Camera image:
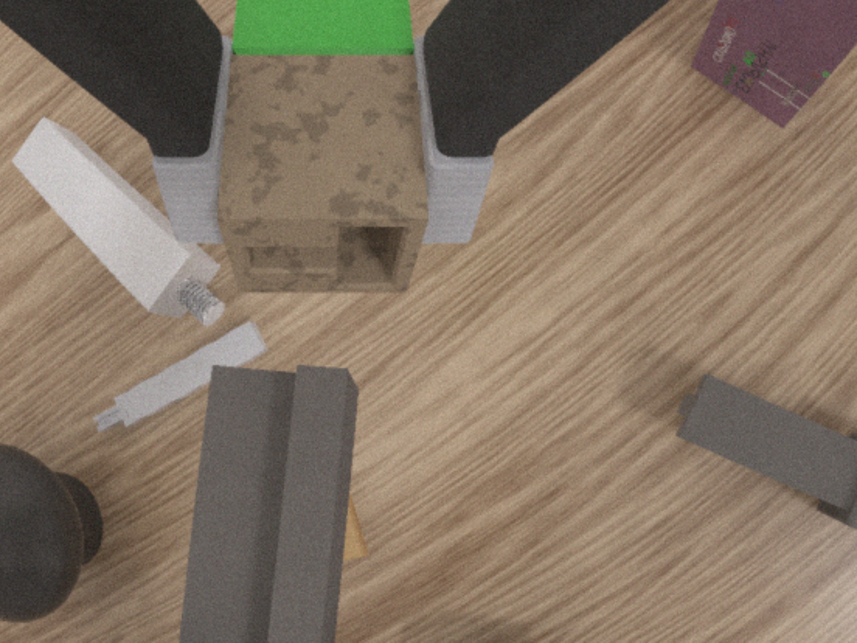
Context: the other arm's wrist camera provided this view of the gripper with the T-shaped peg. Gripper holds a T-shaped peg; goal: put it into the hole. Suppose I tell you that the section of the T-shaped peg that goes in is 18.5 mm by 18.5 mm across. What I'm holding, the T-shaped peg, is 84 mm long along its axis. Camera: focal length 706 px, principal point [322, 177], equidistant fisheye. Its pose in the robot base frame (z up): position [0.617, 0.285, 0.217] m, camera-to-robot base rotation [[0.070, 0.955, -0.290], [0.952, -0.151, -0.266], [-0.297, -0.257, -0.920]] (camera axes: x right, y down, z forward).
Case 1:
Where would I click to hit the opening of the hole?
[322, 260]
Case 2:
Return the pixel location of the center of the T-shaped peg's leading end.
[284, 375]
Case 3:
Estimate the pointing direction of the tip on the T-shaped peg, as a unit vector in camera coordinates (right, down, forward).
[0.10, -0.90, 0.42]
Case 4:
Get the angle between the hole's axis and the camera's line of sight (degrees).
67
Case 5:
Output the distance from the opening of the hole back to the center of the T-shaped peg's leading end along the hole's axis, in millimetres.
15.8
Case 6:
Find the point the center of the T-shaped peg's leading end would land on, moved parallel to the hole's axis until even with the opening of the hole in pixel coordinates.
[287, 266]
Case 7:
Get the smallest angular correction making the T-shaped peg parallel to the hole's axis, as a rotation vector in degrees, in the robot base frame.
[-2, -3, 6]
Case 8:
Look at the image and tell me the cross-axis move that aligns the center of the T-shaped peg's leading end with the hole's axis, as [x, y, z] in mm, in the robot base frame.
[-0.1, 5.5, 0.5]
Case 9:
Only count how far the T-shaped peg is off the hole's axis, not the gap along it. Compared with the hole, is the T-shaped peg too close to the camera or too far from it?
Too far
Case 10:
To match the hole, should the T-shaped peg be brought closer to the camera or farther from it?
Closer
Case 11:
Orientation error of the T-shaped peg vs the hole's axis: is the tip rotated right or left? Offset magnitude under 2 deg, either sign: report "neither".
right
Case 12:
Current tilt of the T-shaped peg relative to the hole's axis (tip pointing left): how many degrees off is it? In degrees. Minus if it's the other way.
-5
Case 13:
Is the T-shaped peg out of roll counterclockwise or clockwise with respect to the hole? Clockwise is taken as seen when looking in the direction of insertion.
counterclockwise
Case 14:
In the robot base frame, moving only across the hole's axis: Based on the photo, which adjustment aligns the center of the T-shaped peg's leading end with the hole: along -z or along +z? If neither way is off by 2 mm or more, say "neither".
neither
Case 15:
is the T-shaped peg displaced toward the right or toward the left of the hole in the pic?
toward the left
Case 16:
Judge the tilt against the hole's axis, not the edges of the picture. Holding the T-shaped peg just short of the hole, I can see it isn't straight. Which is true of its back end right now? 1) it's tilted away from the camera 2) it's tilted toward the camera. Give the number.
1
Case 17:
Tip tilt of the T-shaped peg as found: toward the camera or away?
As found, the tip is tilted 5° toward the camera.
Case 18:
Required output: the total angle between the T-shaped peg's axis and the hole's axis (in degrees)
7
